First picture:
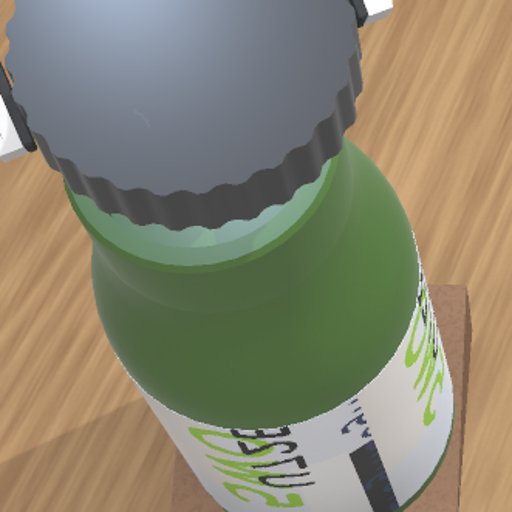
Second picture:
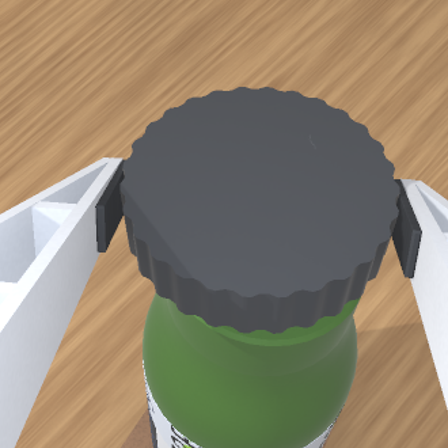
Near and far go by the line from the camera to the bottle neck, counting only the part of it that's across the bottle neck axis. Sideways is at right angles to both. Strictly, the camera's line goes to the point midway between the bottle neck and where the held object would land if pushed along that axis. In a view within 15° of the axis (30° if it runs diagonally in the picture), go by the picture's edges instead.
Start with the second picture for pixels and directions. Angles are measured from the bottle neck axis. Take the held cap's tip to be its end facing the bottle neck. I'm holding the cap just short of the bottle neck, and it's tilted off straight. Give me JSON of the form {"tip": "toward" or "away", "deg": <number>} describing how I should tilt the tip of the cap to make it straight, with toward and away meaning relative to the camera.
{"tip": "away", "deg": 2}

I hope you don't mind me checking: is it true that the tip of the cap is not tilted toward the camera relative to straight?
No

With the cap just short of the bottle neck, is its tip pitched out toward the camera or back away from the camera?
Out toward the camera

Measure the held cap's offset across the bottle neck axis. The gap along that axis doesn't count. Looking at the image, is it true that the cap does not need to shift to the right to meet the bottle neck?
No

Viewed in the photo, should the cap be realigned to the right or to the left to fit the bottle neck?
Right

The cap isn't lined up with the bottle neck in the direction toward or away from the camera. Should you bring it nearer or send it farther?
Farther

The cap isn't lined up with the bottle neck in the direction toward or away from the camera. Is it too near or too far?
Too near

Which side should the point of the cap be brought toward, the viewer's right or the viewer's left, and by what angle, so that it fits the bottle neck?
The viewer's left, 3°

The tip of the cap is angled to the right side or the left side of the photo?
It is angled to the right side.
